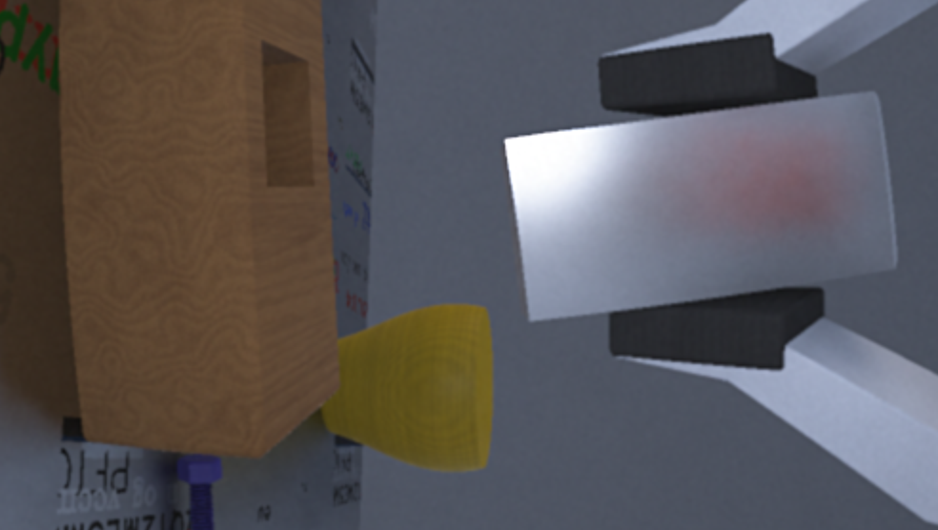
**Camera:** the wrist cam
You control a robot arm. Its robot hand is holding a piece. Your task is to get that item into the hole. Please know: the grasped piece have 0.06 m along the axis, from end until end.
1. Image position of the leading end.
(515, 227)

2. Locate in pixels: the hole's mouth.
(289, 118)

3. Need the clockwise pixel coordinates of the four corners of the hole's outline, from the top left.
(261, 39), (308, 61), (314, 186), (267, 187)

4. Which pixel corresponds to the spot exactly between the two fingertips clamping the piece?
(642, 203)

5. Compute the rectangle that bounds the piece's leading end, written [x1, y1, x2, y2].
[499, 150, 527, 313]

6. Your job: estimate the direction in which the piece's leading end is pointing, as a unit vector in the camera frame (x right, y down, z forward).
[-0.96, 0.13, 0.26]

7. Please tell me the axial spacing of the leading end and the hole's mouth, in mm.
44

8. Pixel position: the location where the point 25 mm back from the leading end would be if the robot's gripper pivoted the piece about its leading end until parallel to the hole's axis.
(666, 221)

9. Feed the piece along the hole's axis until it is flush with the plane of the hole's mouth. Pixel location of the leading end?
(263, 236)

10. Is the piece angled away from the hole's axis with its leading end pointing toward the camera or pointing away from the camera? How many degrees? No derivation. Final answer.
0.5° toward

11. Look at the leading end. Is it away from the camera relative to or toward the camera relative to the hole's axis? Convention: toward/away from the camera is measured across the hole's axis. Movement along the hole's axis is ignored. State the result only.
Toward

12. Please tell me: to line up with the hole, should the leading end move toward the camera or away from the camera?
Away

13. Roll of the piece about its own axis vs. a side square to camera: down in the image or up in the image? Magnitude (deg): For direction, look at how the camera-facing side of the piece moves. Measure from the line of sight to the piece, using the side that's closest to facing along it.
2.7° down

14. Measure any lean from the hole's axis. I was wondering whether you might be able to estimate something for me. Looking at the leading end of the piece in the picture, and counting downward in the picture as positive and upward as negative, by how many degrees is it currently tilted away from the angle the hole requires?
+5.1°

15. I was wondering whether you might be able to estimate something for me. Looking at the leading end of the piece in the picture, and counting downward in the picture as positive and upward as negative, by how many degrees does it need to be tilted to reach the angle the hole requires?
-5.1°
